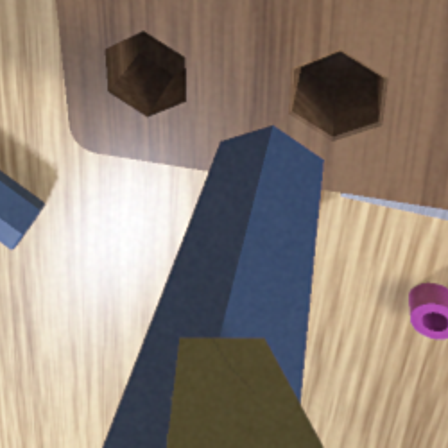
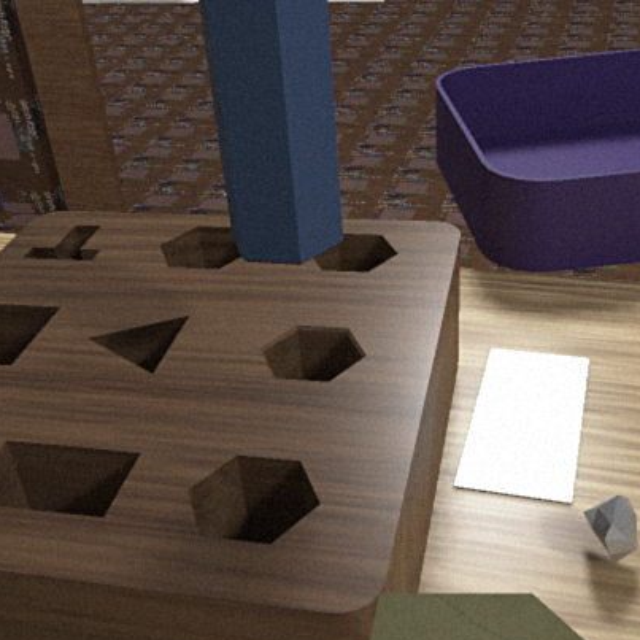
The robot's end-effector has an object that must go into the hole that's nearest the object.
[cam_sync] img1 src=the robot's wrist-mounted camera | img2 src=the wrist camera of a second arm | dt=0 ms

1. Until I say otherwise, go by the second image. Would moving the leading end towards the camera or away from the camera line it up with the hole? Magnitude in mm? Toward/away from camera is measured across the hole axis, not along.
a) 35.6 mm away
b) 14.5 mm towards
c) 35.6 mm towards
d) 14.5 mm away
d
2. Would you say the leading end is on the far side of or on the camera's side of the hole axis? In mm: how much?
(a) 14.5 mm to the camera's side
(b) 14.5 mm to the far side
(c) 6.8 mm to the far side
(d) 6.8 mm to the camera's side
a
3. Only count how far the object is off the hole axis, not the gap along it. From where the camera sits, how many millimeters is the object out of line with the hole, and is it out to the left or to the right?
3.7 mm, to the left
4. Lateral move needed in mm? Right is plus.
3.7 mm
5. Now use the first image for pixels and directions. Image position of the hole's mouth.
[336, 96]
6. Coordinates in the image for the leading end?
[269, 172]
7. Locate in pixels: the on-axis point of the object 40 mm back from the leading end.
[242, 288]
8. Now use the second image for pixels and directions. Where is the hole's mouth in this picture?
[311, 352]
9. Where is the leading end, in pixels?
[287, 241]
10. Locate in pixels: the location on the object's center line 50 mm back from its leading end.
[266, 41]
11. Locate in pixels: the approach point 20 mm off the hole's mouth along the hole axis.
[306, 293]
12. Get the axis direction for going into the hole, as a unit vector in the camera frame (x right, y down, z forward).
[0.08, 0.81, 0.58]
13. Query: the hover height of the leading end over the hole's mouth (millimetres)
44.2 mm
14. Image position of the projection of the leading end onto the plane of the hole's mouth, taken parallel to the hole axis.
[301, 381]
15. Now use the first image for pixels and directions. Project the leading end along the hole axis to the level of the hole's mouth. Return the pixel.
[287, 92]
